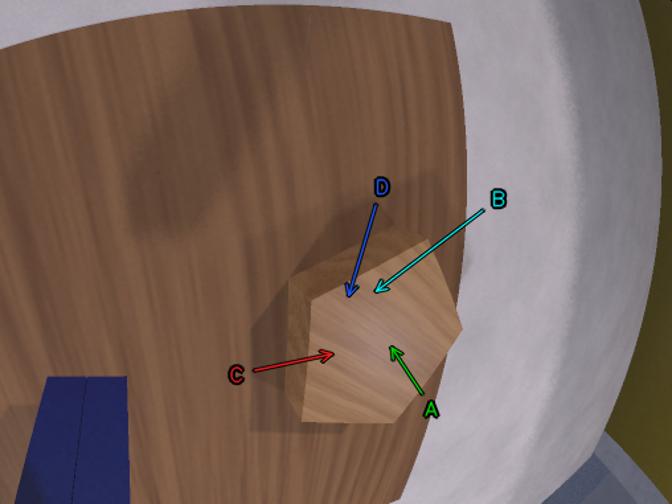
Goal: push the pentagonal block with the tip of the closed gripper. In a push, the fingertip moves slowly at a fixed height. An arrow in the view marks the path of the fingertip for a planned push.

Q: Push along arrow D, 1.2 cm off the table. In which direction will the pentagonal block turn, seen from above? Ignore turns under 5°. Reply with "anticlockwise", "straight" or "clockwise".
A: anticlockwise

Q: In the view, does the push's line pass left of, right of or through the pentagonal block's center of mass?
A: Left of it

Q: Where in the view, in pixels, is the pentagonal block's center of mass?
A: (374, 336)

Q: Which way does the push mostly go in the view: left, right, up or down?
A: down
